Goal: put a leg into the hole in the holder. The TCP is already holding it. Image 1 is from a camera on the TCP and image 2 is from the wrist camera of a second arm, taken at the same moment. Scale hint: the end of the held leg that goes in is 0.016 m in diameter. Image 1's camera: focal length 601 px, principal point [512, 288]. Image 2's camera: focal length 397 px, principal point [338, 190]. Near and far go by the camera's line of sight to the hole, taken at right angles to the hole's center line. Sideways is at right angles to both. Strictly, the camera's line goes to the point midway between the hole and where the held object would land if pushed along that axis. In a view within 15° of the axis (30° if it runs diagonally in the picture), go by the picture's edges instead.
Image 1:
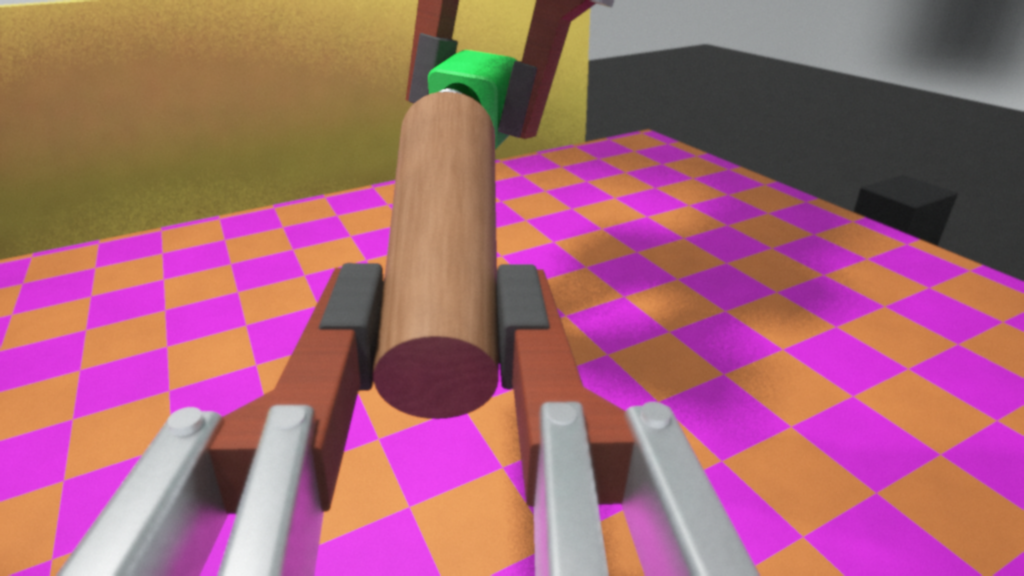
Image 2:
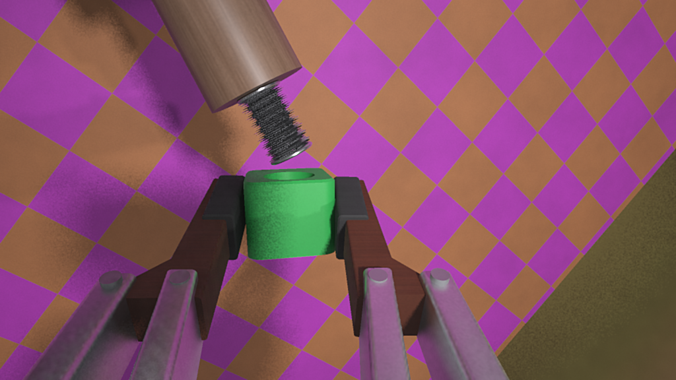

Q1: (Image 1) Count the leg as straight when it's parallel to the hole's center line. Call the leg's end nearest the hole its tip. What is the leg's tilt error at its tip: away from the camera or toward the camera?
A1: The tip is off by 20° away from the camera.
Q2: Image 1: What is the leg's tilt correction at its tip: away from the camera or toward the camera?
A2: The tip needs 20° toward the camera.
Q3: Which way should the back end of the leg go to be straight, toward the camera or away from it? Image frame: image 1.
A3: Away from the camera, by 20°.
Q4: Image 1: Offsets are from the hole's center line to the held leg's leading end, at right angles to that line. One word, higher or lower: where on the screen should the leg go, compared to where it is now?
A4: lower
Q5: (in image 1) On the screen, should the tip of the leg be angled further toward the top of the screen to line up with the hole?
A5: No
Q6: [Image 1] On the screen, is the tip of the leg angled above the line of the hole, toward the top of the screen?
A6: Yes
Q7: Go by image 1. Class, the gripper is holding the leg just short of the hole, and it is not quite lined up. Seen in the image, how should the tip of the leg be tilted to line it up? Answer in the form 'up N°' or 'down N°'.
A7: down 18°
